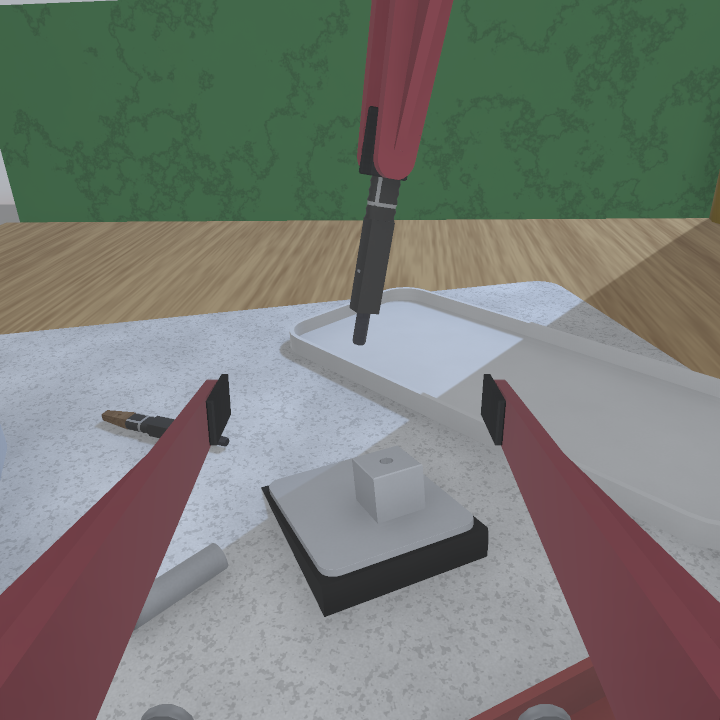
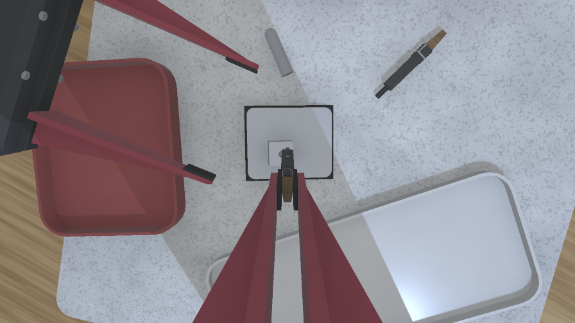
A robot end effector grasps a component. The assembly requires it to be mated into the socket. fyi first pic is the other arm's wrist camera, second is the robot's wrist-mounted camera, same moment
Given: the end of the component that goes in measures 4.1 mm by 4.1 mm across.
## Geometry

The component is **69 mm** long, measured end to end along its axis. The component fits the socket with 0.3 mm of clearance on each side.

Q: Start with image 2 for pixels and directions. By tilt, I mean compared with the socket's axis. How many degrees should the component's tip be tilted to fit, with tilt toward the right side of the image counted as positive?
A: -5°
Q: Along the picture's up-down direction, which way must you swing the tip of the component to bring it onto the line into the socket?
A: Downward
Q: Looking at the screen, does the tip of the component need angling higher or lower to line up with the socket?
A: Lower
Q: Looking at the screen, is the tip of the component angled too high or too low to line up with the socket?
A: Too high
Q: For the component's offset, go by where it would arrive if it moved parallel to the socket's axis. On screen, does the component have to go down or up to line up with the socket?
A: Down
